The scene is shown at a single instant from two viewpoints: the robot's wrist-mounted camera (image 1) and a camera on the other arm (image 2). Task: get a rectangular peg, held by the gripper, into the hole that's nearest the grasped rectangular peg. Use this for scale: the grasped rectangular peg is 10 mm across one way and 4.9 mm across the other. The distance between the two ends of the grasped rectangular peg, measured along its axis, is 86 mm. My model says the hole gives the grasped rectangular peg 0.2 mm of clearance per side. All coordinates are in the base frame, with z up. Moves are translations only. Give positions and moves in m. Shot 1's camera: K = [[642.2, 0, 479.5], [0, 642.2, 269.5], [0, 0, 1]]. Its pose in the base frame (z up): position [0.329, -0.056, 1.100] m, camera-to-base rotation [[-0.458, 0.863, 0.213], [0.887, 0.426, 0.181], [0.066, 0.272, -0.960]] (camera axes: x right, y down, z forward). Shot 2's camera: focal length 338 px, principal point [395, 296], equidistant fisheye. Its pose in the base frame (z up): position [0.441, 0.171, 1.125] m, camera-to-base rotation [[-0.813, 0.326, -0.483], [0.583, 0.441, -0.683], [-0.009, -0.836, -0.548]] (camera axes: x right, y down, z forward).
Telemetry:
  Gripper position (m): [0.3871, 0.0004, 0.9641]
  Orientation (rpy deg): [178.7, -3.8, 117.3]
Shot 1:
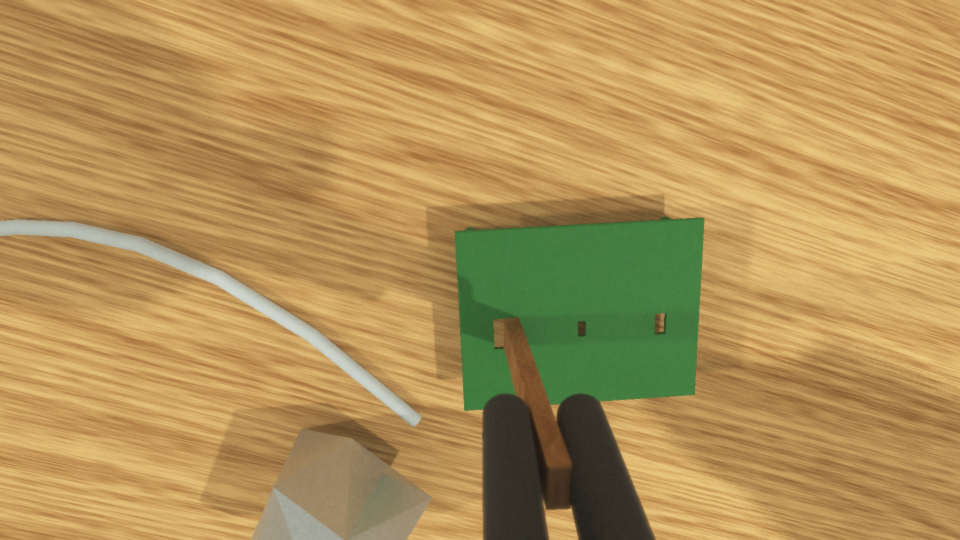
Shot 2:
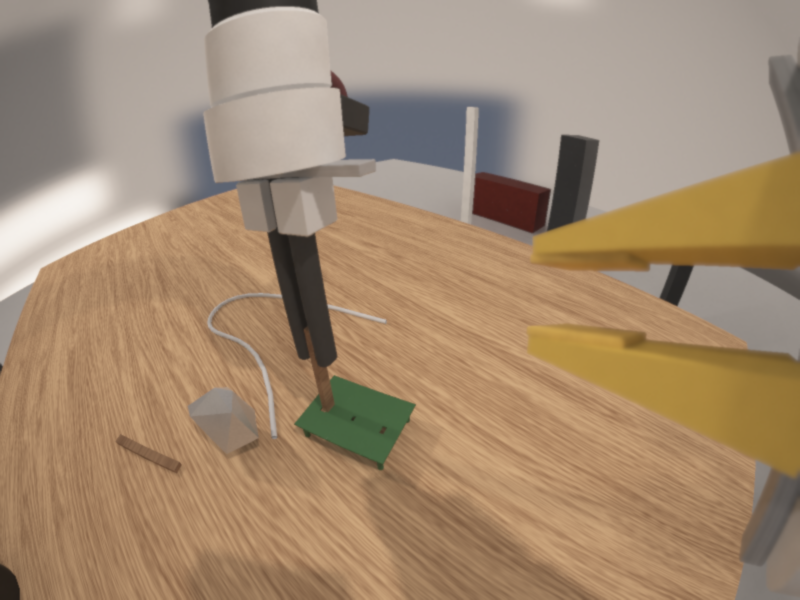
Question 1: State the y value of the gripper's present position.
0.0004
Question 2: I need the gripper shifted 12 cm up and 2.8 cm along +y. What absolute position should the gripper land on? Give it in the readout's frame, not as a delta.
[0.3871, 0.0284, 1.0841]
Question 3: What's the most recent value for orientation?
[178.7, -3.8, 117.3]
